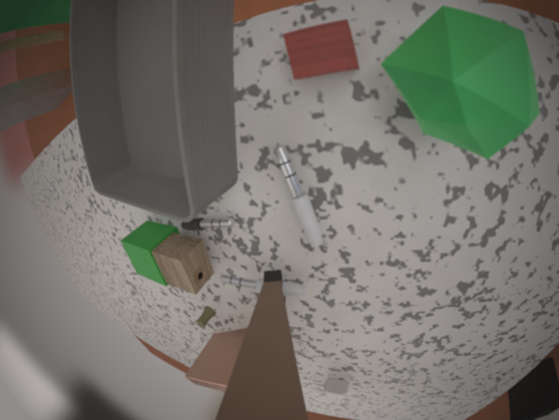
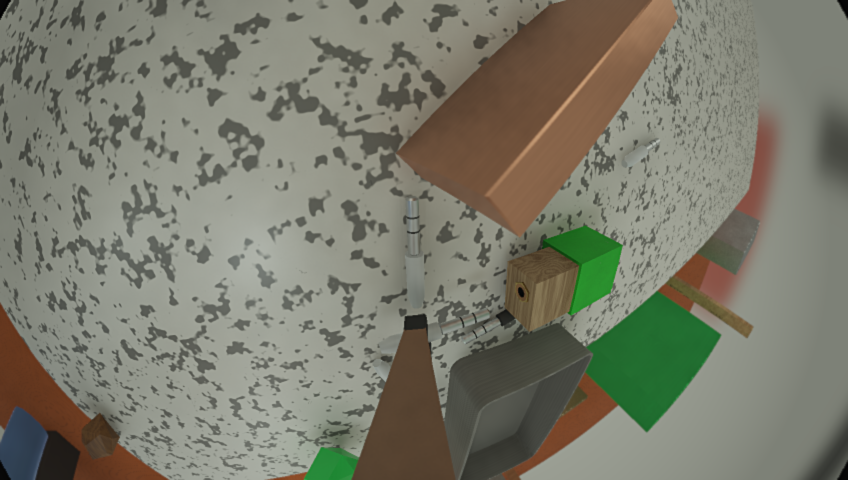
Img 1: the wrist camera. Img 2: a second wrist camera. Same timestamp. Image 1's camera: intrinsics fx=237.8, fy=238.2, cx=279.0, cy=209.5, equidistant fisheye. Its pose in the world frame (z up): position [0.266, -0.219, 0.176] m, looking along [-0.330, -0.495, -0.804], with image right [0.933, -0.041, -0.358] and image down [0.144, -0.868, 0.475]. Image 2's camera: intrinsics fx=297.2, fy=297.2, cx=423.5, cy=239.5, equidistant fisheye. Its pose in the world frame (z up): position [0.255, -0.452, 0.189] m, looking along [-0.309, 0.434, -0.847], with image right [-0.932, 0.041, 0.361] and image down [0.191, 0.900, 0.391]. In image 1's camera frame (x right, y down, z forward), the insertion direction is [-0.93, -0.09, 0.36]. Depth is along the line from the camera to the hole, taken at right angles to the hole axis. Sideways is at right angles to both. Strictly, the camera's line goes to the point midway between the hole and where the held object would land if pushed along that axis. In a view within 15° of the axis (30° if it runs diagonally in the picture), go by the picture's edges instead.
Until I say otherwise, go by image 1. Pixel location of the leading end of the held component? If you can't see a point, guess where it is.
[221, 278]
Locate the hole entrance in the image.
[200, 275]
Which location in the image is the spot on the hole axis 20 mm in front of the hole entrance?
[220, 281]
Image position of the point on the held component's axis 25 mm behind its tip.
[252, 283]
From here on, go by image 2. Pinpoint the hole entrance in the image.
[521, 292]
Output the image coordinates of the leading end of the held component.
[488, 312]
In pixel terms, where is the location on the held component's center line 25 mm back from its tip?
[447, 327]
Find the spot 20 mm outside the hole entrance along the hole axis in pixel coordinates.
[492, 303]
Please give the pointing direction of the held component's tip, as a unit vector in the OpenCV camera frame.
[0.94, -0.25, 0.22]
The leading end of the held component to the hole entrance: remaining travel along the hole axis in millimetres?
22.8 mm
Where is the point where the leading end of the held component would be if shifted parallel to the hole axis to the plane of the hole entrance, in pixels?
[520, 299]
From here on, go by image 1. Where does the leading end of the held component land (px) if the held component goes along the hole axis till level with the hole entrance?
[198, 271]
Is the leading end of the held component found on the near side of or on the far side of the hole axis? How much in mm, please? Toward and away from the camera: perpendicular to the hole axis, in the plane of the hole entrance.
Near side, 4.4 mm
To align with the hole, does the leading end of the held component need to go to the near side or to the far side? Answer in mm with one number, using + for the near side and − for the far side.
-4.4
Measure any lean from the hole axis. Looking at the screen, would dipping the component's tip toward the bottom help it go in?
No
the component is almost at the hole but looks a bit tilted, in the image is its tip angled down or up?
its tip is angled down.
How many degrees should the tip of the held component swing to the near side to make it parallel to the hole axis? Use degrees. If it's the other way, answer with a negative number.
0
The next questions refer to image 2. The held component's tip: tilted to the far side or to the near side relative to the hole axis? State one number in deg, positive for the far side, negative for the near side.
-4
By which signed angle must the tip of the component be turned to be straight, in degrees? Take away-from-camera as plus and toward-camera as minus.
+4°
